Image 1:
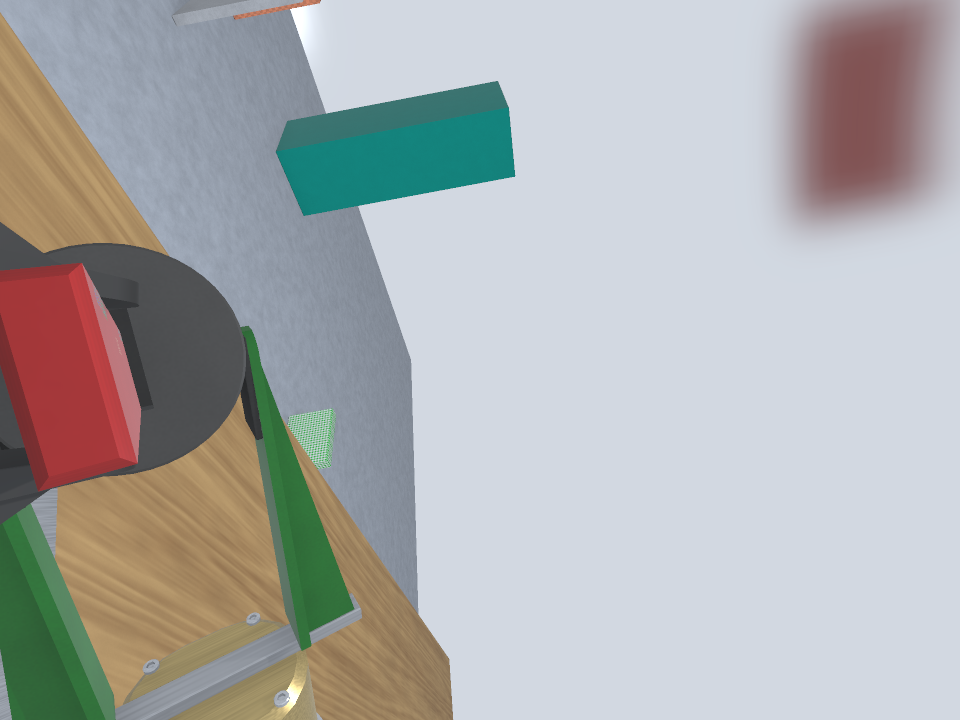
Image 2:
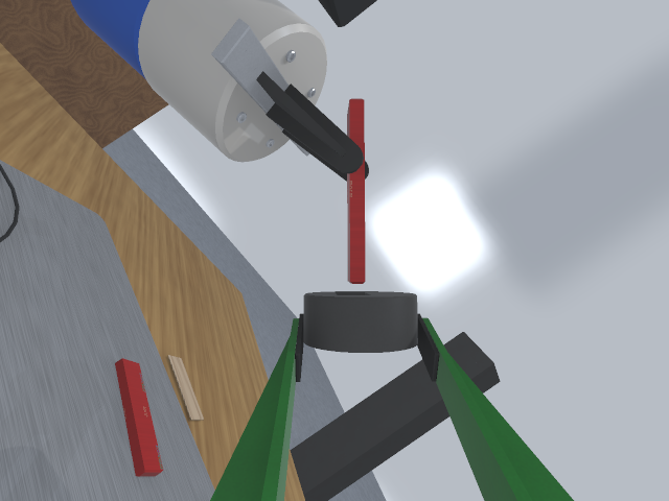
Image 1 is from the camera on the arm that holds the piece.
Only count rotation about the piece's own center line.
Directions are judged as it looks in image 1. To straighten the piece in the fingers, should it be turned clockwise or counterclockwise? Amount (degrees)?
14° clockwise
